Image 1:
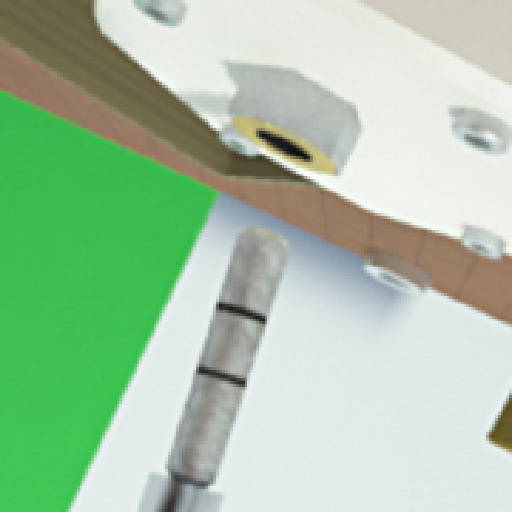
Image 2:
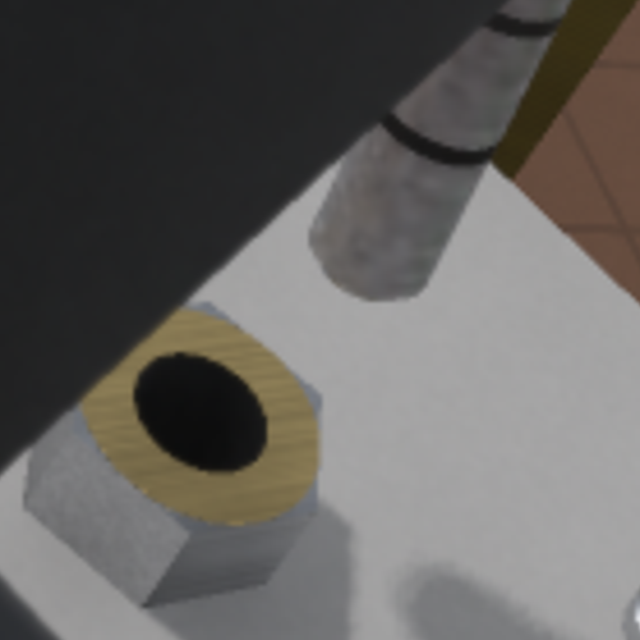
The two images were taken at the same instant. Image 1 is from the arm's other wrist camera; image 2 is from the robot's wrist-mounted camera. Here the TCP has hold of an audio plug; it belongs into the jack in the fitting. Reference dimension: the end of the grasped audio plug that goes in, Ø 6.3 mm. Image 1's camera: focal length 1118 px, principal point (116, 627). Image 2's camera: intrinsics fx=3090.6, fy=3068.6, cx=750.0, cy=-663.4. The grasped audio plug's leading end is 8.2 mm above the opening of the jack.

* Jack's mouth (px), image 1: (283, 145)
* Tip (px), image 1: (266, 233)
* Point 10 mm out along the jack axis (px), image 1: (242, 232)
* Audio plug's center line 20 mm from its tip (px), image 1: (213, 402)
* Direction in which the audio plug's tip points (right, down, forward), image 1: [0.30, -0.94, -0.17]
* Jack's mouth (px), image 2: (201, 412)
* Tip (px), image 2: (361, 271)
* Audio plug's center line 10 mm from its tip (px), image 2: (442, 107)
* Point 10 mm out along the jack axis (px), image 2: (294, 273)
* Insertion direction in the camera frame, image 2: [-0.50, 0.79, 0.36]
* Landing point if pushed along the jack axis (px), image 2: (285, 382)
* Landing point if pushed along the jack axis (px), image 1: (300, 165)
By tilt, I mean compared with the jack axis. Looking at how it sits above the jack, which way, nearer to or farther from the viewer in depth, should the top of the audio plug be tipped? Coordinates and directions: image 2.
Toward the viewer
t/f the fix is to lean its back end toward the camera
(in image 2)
true
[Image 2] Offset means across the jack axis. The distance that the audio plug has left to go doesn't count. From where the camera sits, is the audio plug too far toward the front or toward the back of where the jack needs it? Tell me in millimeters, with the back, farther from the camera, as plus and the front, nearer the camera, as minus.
+5.1 mm
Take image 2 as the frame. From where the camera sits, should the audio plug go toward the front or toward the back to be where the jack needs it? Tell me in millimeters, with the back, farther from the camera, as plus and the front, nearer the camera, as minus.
-5.1 mm
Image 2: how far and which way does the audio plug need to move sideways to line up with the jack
2.6 mm left
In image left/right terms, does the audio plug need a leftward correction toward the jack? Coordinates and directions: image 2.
Yes
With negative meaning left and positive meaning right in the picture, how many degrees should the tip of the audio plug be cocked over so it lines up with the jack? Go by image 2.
-7°
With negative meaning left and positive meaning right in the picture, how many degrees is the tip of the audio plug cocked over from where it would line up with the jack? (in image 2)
7°
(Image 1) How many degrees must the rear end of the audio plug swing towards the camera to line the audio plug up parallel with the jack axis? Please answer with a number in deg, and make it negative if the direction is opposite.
-2
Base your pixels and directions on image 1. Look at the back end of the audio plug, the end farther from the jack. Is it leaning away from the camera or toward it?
Toward it
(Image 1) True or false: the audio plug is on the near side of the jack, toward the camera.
False
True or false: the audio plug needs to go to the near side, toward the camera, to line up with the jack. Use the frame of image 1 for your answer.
True
